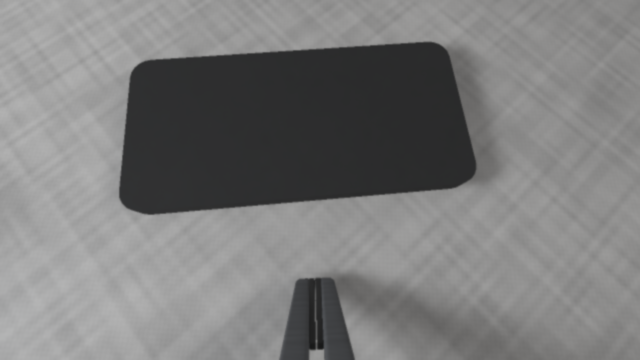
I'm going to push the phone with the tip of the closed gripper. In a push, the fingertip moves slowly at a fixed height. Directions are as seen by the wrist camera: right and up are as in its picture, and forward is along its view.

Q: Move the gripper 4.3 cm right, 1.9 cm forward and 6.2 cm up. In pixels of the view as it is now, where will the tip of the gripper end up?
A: [403, 140]

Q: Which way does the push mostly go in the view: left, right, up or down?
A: up

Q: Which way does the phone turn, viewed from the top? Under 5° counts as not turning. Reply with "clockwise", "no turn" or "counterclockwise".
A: counterclockwise
